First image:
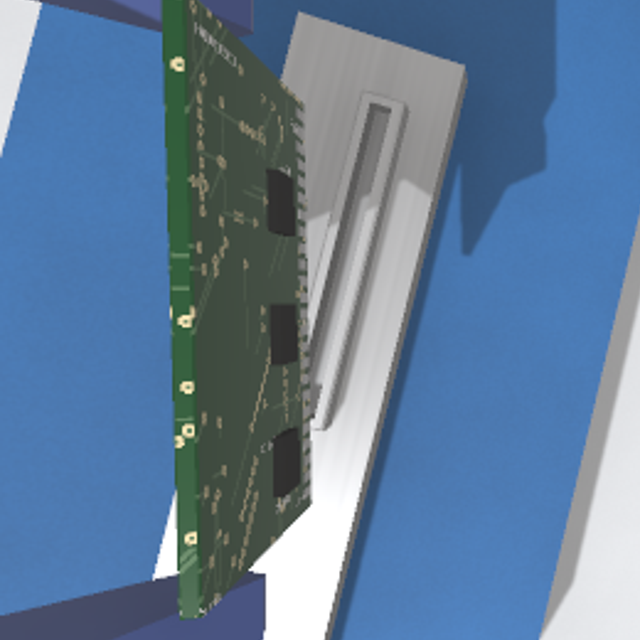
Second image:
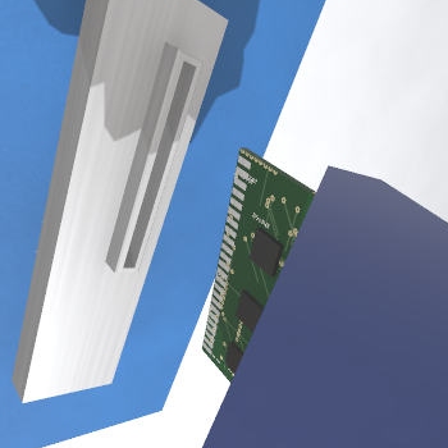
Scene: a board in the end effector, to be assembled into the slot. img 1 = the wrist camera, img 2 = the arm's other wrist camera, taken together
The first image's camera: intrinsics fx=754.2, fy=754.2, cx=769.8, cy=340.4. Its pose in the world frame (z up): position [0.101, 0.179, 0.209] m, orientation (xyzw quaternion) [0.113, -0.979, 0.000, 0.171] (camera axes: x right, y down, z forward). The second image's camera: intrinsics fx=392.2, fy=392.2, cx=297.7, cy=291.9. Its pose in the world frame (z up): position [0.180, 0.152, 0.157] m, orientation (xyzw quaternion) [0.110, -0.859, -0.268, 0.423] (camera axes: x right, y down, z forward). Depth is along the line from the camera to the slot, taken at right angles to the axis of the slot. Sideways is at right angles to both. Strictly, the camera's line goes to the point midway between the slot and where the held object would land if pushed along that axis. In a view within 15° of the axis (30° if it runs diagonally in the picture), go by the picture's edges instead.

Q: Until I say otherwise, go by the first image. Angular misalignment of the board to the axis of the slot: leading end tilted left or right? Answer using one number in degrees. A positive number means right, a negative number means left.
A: 0

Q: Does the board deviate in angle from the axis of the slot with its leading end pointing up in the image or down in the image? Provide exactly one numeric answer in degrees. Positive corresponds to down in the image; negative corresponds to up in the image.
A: 0

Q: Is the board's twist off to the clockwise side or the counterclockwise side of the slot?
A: counterclockwise

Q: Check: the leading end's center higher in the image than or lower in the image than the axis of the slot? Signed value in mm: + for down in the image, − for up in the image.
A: 7.4

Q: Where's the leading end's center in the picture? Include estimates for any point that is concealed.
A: (301, 306)

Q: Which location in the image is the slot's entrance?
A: (342, 260)

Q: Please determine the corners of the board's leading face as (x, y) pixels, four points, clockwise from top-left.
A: (289, 107), (304, 108), (312, 499), (297, 500)

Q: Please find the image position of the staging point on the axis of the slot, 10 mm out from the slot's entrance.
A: (328, 256)

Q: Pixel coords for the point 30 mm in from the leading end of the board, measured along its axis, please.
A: (213, 307)

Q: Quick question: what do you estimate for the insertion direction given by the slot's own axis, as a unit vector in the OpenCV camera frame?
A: [-0.33, -0.04, 0.94]

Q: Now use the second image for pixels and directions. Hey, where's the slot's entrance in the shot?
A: (156, 176)

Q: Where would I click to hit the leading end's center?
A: (220, 263)

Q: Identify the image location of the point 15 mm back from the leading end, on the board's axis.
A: (263, 304)

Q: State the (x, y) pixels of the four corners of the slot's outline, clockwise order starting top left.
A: (183, 60), (196, 66), (134, 268), (122, 268)

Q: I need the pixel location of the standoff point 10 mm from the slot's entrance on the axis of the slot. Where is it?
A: (177, 194)

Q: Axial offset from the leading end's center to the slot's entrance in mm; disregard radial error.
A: 28.4 mm

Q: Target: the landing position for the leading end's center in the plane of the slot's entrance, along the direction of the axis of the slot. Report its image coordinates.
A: (155, 205)

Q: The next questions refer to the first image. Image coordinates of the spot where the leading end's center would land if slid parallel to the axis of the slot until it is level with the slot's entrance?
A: (345, 306)
